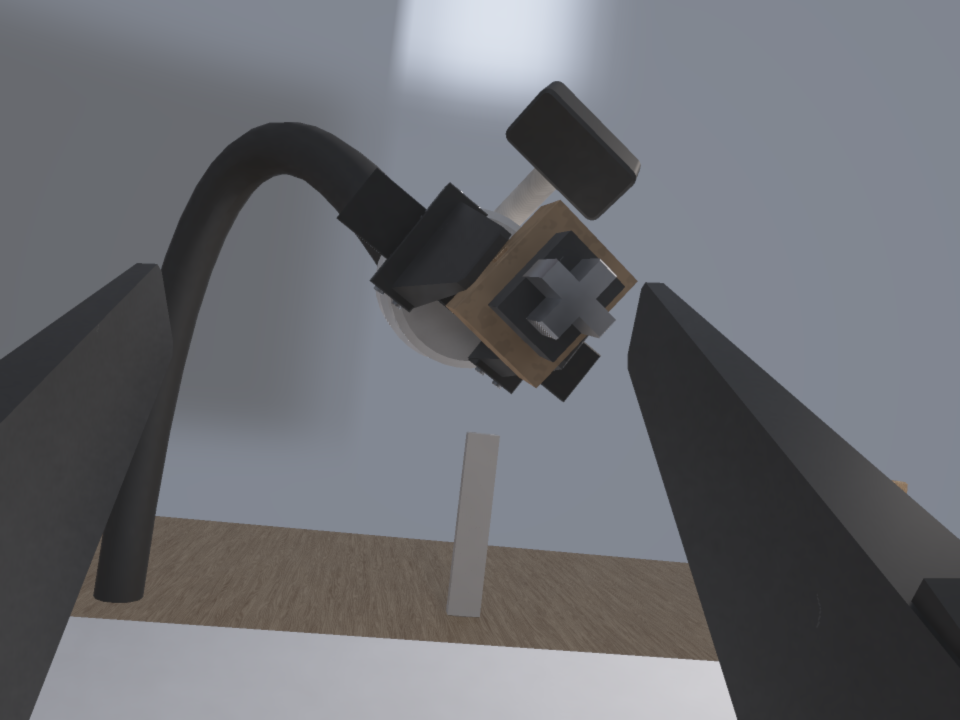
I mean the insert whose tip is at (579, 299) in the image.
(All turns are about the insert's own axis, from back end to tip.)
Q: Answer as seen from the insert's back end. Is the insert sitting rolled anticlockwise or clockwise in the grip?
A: anticlockwise
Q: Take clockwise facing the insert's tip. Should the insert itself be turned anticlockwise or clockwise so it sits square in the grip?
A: anticlockwise
